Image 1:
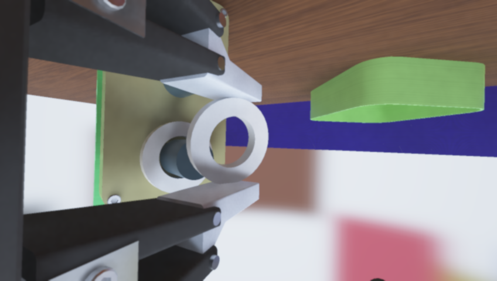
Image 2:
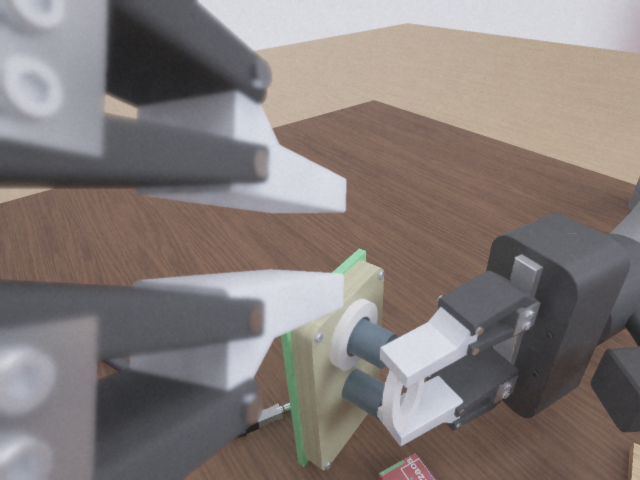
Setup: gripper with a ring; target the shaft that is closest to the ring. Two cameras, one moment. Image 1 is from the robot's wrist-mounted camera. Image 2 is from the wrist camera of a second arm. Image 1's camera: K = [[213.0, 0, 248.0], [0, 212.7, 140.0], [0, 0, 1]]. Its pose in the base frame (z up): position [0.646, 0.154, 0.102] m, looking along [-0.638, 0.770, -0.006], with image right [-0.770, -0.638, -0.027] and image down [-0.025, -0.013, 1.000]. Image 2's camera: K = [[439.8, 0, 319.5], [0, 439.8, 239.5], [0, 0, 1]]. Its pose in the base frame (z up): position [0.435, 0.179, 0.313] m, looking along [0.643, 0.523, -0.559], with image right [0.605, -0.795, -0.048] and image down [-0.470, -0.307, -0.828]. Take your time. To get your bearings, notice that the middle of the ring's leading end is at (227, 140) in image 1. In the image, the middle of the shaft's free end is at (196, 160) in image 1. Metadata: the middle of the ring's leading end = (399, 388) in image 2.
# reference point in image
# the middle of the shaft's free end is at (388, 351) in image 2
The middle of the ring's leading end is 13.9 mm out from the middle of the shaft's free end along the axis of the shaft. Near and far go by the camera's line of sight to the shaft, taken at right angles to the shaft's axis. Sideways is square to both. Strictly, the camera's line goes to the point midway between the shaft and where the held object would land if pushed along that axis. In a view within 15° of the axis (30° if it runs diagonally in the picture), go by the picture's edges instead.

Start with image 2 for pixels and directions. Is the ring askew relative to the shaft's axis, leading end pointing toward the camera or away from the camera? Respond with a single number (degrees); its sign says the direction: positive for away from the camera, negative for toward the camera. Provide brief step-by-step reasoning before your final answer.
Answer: If it were straight, the ring would be seen about 75° from end-on
It's seen about 70° from end-on
Its tail end leans 75 - 70 = 5° toward the camera, so its leading end points away from the camera
Answer: 5
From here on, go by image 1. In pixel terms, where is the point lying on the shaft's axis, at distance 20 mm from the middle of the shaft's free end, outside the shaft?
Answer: (215, 163)
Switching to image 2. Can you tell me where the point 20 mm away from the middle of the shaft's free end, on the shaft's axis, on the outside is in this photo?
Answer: (419, 367)
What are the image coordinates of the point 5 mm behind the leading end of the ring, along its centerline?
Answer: (407, 390)
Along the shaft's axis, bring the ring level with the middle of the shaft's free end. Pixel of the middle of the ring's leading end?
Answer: (378, 376)
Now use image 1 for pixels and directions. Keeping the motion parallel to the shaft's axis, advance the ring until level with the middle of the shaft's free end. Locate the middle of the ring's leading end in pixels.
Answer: (214, 139)
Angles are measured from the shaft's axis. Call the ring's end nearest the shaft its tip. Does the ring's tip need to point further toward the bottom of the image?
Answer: Yes
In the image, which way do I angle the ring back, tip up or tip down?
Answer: Tip down
